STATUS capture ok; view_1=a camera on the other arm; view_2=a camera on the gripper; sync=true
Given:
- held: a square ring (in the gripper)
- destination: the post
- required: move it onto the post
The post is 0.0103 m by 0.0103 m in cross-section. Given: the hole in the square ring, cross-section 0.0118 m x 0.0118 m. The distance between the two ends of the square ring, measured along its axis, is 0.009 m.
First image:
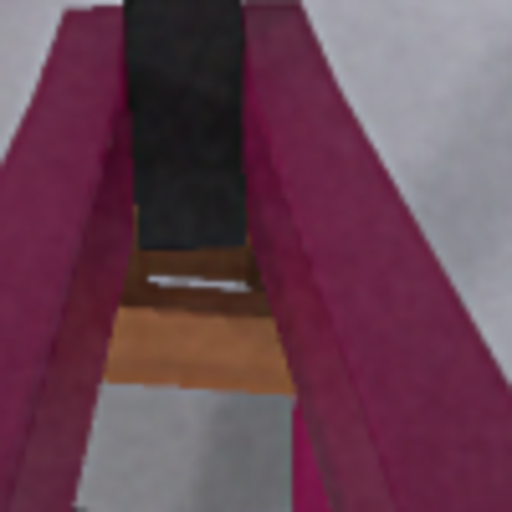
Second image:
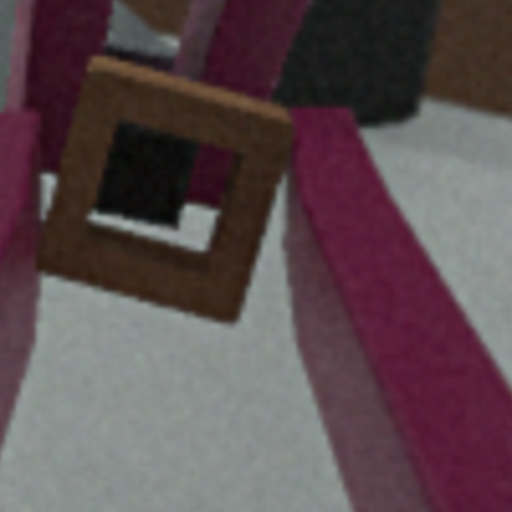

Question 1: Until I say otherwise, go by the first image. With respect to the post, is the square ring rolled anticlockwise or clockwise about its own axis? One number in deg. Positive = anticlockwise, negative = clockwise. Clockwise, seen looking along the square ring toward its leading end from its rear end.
-2

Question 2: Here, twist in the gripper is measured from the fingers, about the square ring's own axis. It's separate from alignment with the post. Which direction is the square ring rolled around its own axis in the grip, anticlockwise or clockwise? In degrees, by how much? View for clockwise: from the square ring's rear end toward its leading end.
clockwise, 16 deg

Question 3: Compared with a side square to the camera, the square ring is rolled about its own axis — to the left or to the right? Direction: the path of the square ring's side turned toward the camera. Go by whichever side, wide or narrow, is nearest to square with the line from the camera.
right

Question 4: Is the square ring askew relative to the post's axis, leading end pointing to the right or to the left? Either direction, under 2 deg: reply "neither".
right

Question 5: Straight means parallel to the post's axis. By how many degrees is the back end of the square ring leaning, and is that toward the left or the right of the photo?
10°, toward the left.

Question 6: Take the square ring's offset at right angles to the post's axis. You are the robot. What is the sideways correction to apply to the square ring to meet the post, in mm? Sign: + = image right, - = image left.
-2 mm

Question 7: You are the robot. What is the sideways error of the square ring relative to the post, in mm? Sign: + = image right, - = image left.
+2 mm
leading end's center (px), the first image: (207, 246)
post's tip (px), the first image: (190, 225)
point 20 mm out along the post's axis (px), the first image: (196, 380)
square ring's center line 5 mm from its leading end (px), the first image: (199, 285)
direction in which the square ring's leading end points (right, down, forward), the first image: [0.13, -0.88, -0.46]
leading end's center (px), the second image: (163, 177)
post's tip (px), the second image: (142, 173)
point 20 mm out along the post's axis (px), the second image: (179, 224)
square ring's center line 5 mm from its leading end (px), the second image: (163, 188)
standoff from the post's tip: 2 mm
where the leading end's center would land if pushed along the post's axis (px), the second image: (159, 172)
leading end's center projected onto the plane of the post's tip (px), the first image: (206, 227)

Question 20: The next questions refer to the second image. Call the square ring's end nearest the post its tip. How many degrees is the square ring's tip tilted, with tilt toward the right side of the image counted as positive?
10°

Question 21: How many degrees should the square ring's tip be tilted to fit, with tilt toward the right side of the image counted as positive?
-10°
